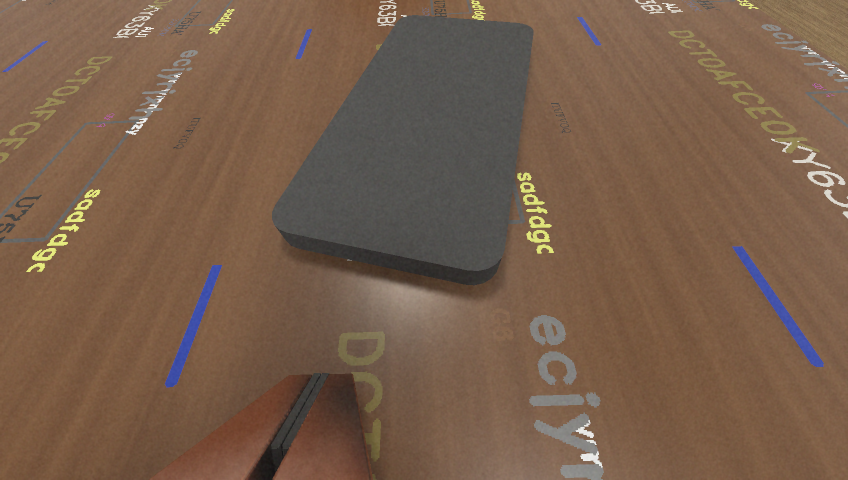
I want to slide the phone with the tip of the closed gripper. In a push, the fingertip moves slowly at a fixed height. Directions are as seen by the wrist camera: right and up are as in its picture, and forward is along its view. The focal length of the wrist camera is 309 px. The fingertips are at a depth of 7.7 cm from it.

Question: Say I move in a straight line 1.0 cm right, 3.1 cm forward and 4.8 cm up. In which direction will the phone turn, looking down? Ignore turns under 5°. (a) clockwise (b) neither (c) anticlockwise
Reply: b
